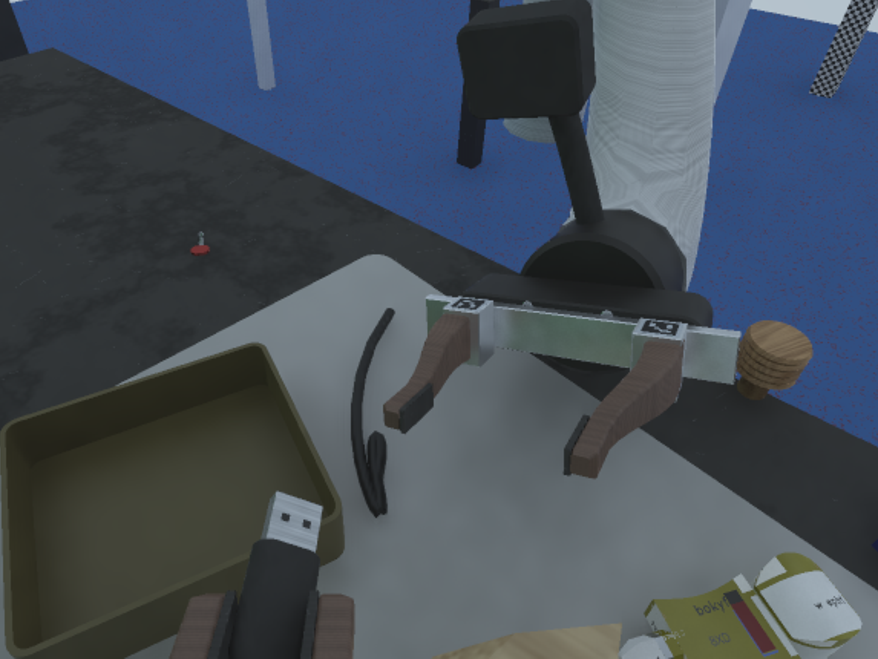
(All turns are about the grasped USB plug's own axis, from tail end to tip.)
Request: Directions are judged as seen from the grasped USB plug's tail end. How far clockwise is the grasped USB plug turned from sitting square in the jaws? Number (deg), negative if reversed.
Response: 29
